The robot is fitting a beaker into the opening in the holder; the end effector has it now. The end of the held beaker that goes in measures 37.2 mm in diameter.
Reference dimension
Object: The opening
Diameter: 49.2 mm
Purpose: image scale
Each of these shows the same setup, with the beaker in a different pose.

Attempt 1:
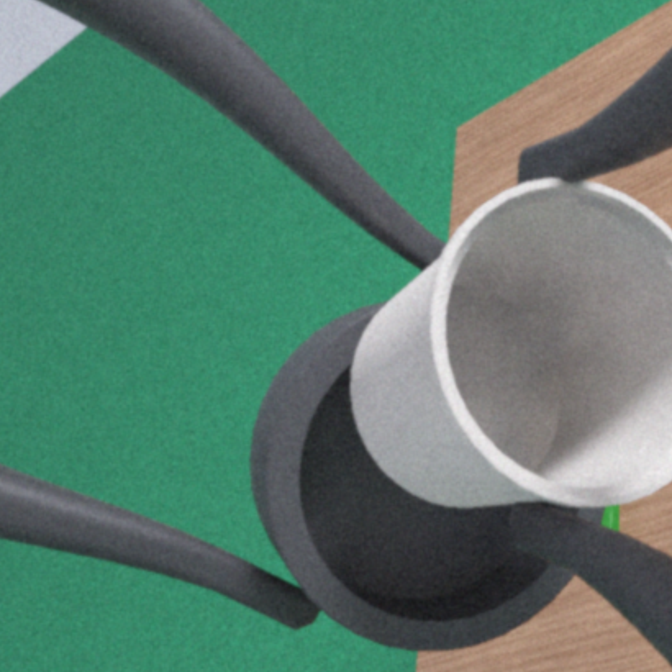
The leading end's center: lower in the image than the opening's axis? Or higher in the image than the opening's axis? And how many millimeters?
Higher, 13.2 mm

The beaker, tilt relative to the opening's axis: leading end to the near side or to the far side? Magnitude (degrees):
Near side, 3°

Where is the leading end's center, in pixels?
(462, 391)

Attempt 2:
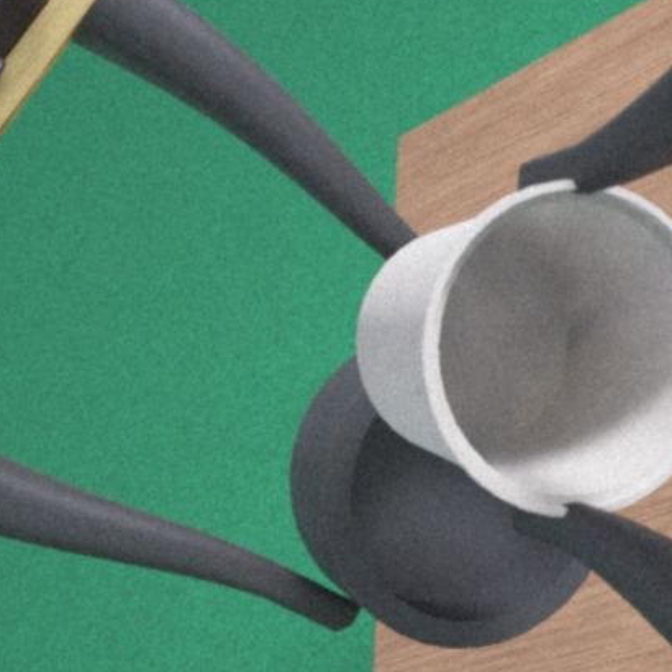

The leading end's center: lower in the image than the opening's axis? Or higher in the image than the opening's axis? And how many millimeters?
Higher, 24.4 mm

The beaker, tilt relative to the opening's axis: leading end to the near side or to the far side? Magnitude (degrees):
Far side, 1°

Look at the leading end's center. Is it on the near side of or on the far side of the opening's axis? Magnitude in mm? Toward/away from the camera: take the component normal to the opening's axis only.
Near side, 16.1 mm

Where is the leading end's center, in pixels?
(468, 341)

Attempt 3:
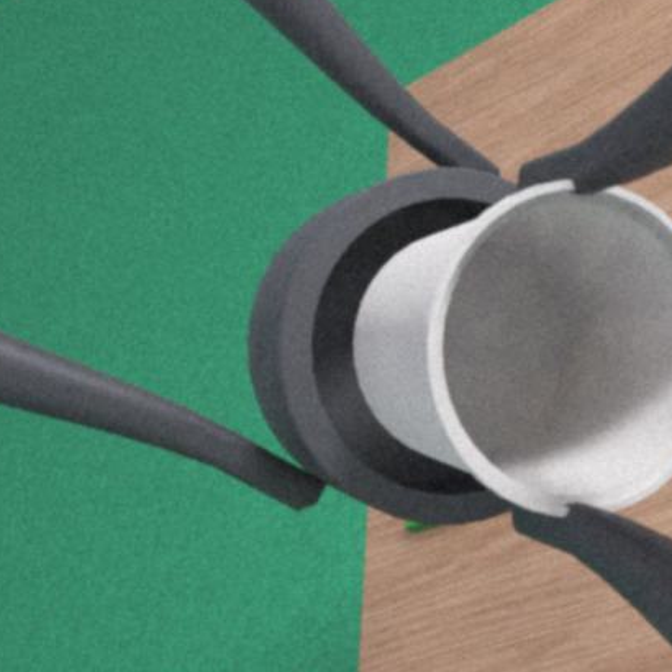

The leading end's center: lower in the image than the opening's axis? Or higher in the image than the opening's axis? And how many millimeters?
0.0 mm

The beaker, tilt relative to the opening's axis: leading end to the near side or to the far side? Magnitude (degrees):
0°

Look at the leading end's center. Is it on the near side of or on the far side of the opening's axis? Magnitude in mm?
0.0 mm

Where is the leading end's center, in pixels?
(465, 346)

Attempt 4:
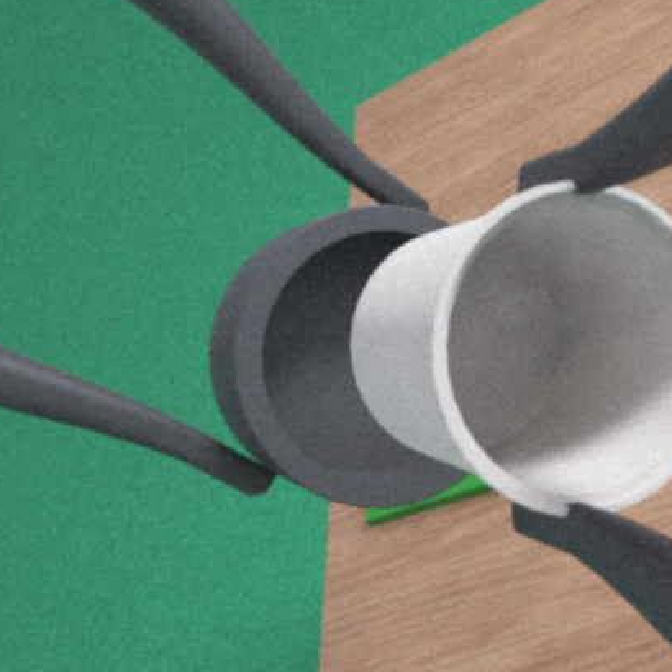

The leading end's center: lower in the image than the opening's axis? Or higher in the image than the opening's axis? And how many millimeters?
Higher, 2.5 mm

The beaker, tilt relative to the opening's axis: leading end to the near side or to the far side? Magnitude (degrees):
0°

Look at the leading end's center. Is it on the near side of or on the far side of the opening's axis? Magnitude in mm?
Near side, 0.7 mm

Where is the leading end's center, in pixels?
(461, 344)

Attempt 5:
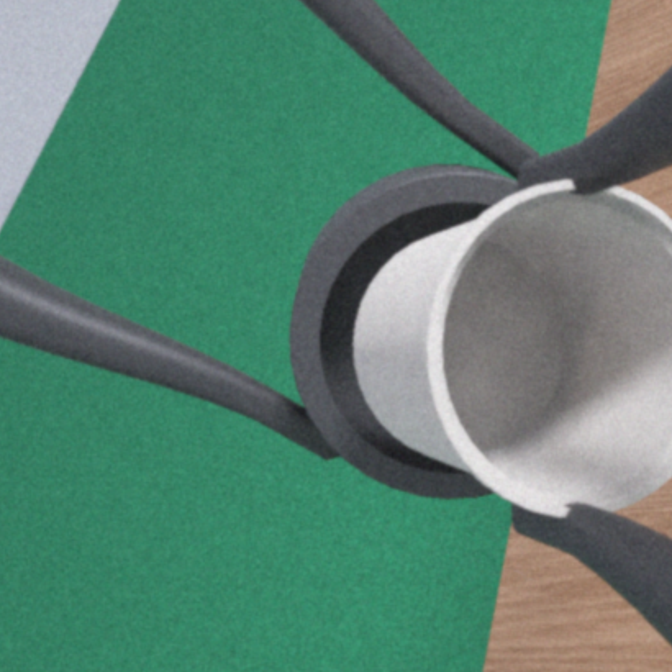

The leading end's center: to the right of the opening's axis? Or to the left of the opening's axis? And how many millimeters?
Left, 0.9 mm

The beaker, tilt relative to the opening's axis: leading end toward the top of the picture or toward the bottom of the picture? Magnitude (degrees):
Down, 11°

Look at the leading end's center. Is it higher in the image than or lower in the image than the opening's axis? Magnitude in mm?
Higher, 2.3 mm

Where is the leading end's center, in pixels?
(465, 346)
